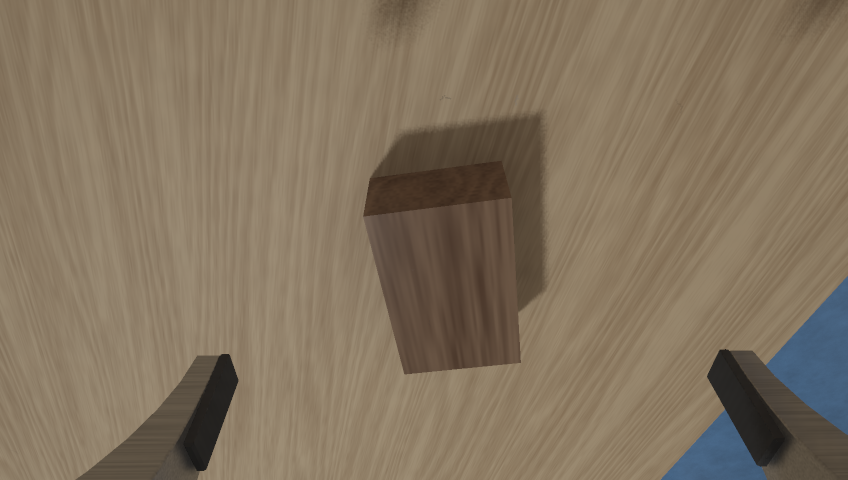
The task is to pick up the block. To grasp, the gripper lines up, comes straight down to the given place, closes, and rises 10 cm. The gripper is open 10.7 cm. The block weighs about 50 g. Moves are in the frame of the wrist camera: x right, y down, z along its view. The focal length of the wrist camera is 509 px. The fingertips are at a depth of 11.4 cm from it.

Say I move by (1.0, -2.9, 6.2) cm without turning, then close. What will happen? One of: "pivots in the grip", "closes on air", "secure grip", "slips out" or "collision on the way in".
secure grip
